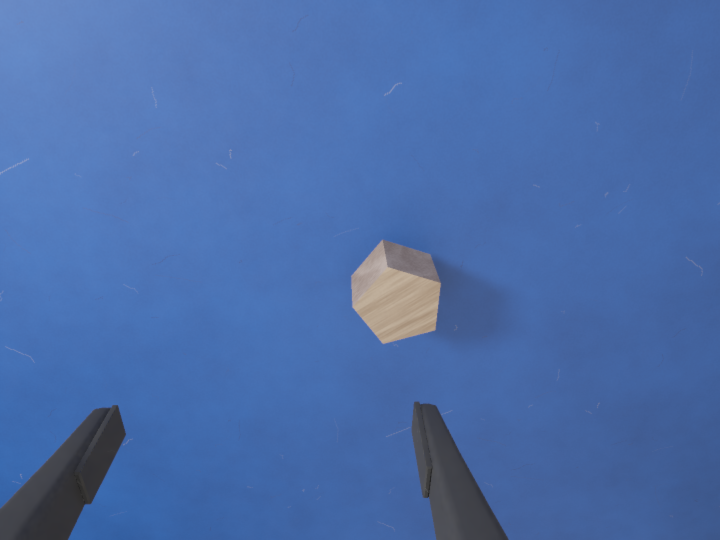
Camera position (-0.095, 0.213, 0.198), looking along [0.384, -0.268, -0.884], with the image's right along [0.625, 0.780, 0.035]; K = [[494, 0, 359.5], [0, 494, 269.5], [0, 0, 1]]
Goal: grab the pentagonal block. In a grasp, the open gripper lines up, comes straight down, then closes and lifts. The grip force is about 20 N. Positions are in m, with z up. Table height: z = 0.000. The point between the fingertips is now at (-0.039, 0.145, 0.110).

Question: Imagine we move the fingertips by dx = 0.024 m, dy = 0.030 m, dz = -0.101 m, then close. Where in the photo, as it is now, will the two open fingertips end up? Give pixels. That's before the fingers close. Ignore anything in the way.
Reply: (311, 238) and (472, 239)

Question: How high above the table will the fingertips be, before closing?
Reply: 0.009 m

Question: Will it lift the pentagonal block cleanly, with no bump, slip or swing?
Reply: No.
